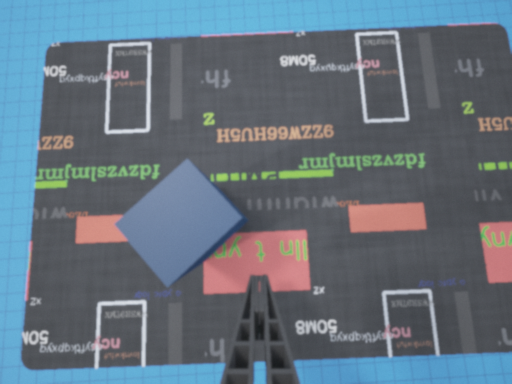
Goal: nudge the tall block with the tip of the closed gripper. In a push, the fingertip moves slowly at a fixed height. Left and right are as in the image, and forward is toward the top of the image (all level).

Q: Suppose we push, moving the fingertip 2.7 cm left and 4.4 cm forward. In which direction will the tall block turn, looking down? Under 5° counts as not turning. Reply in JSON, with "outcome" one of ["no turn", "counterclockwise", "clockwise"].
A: {"outcome": "counterclockwise"}

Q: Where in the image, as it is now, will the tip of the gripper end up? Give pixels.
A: (211, 206)

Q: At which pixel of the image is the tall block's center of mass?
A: (197, 221)
